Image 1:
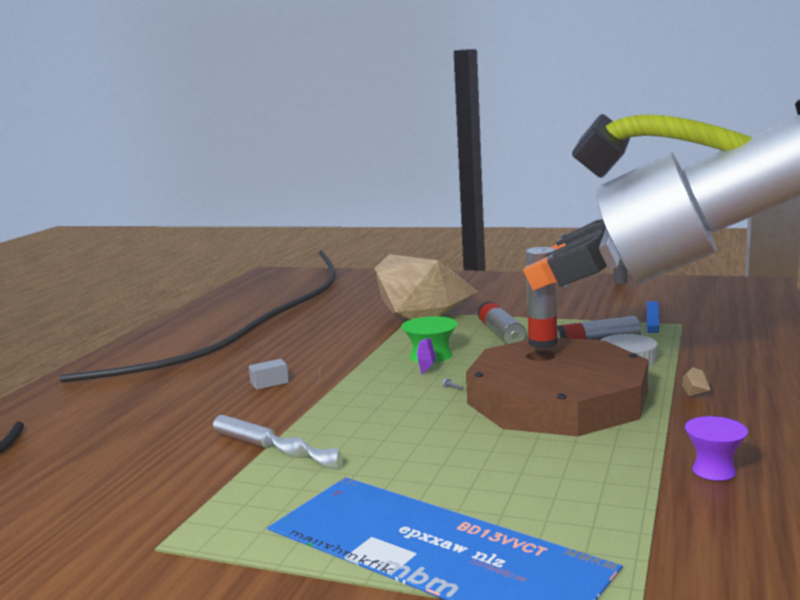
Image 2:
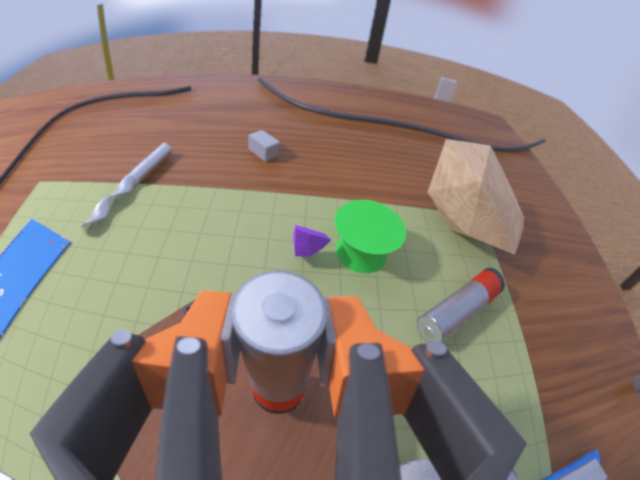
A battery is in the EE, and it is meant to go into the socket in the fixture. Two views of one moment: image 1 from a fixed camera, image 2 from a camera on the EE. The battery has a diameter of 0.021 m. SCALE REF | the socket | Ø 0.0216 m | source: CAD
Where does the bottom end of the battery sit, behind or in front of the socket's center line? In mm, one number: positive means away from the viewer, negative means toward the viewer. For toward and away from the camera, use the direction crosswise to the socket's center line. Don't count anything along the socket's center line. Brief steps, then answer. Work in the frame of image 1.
Image 1: leading end at (542, 343), socket at (541, 355)
Image 2: leading end at (278, 388), socket at (278, 390)
Let g be the gap along the axis, d the offset away from image 1's camera, and s the offset to the right in image 1
s ≈ 1.4 mm
In image 1 it looks 8.8 mm out along the axis: 0.94 g + 0.34 d = 8.8
In image 2 it looks -0.1 mm across the axis (right is positive): 0.99 d + 0.16 s = -0.1
Solving: g = 9.5 mm, d = -0.3 mm
So: -0.3
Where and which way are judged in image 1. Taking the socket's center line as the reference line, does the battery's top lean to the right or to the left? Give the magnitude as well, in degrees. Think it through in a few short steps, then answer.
Leading end at (542, 343)
50 mm back along its center line: (541, 277)
If it were straight, that would be at (541, 277)
The difference has a component of 0.4 px to the left
At about 1.42 px/mm, that's 0.4 / 1.42 = 0.3 mm
Its top leans asin(0.3 / 50) = 0° that way
So: 0 degrees
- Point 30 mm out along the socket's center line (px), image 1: (540, 316)
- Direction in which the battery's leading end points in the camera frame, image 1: [0.07, 0.96, 0.28]
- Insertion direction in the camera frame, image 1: [0.06, 0.96, 0.28]
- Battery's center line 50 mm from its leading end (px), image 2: (278, 343)
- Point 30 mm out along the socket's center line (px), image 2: (279, 371)
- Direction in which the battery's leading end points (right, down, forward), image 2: [-0.11, 0.65, 0.75]
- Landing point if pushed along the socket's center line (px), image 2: (278, 393)
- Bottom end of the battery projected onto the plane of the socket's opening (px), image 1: (543, 355)
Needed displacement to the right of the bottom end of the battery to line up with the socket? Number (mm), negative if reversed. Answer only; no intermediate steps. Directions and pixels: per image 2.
0.0
